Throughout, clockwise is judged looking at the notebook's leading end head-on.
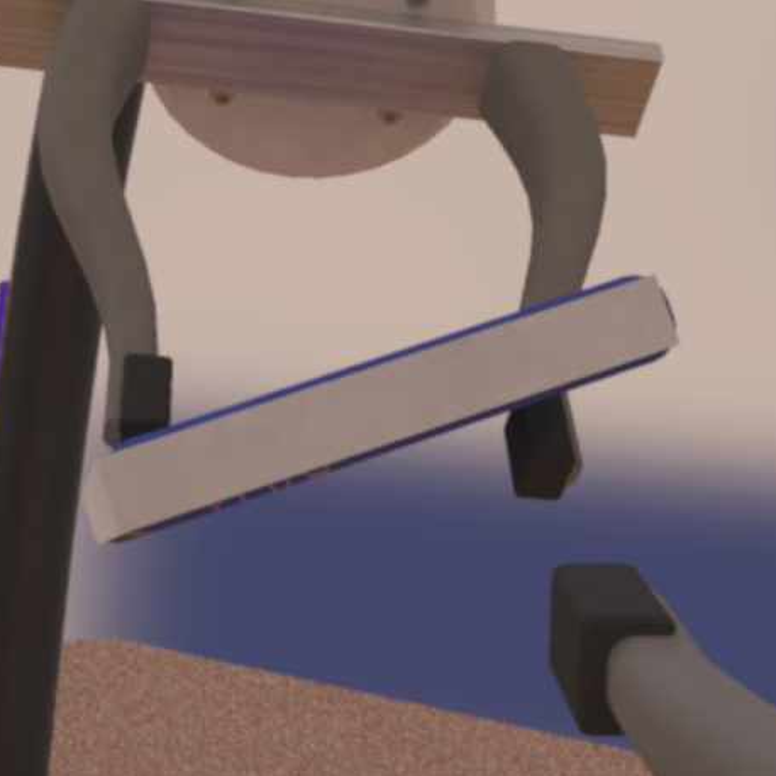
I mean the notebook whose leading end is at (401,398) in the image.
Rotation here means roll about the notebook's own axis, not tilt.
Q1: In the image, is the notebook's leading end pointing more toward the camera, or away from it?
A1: toward

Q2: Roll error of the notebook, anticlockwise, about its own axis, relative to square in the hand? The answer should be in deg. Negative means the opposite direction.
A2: 23

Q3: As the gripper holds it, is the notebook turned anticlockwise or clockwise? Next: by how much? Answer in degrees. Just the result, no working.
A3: anticlockwise, 23°
